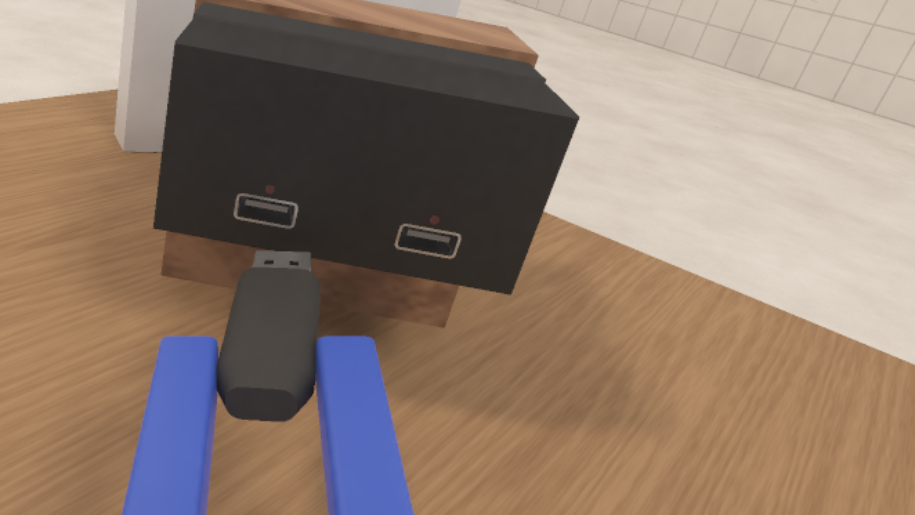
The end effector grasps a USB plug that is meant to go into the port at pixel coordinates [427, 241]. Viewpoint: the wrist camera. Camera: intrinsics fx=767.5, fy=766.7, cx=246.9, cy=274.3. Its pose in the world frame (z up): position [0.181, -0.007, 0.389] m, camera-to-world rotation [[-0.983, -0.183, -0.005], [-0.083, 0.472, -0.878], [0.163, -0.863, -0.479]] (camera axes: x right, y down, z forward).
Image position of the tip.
(283, 260)
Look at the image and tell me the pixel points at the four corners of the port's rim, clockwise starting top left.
(402, 225), (459, 236), (452, 256), (396, 246)
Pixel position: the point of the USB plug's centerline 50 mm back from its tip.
(261, 402)
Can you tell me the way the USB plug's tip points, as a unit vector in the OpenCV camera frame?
[0.11, -0.47, 0.87]
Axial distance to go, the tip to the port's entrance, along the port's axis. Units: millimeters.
9.1 mm
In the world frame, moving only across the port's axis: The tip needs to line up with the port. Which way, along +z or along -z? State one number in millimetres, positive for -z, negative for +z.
-6.6
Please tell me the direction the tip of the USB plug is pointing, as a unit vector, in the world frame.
[-0.03, -1.00, 0.01]
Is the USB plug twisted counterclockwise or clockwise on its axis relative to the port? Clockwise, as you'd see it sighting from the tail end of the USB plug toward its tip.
Counterclockwise
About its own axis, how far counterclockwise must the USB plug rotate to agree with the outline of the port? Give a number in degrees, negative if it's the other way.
-10
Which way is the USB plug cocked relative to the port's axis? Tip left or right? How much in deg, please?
Right, 2°
